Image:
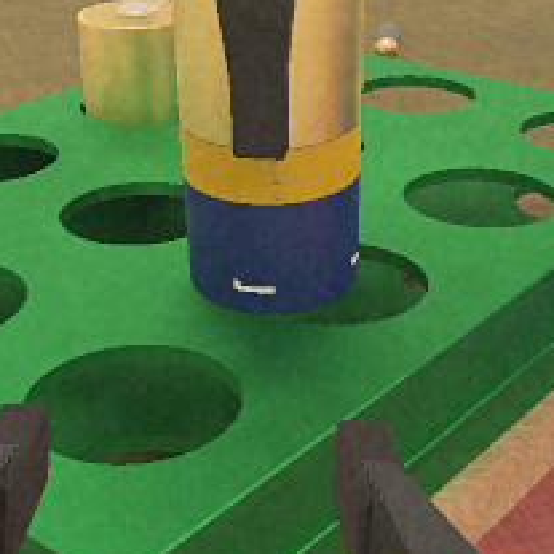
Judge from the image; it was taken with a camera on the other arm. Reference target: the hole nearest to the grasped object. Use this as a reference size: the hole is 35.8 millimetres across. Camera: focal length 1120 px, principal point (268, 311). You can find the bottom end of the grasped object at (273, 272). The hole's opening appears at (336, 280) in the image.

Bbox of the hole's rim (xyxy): [245, 242, 428, 325]
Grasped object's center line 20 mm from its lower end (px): (271, 179)
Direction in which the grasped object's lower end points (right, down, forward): [0.02, 0.85, 0.52]
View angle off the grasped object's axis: 60 deg
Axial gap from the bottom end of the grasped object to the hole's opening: 1 mm
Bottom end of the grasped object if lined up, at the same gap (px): (336, 276)
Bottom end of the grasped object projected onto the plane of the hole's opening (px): (273, 276)
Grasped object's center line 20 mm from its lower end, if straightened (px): (272, 177)
